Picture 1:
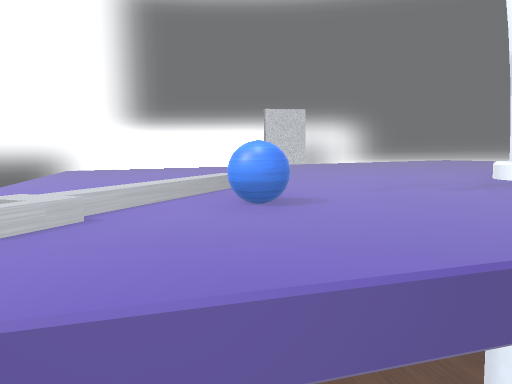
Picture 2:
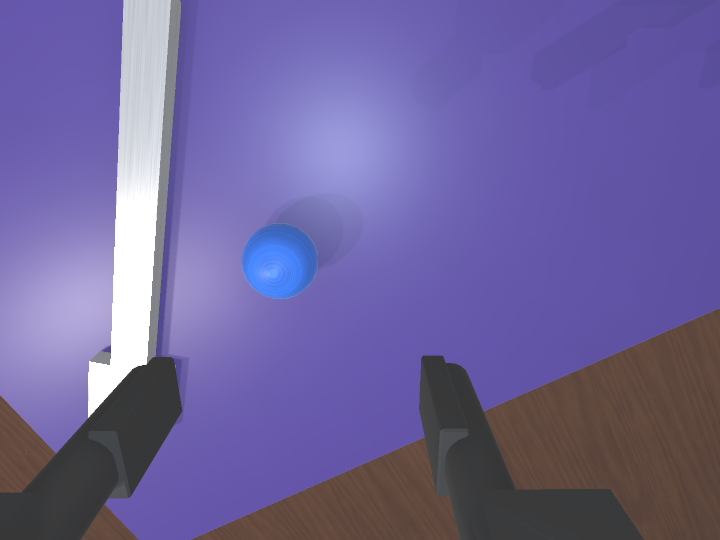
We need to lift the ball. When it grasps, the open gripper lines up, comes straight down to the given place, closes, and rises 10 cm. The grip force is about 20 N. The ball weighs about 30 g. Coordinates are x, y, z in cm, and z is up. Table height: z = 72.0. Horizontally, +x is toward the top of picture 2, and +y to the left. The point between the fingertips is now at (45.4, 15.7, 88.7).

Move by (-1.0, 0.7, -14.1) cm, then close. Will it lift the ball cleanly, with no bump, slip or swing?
No

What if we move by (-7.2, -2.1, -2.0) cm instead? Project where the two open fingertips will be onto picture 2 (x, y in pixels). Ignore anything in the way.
(278, 517) and (459, 516)

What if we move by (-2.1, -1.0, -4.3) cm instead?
(254, 367) and (429, 366)
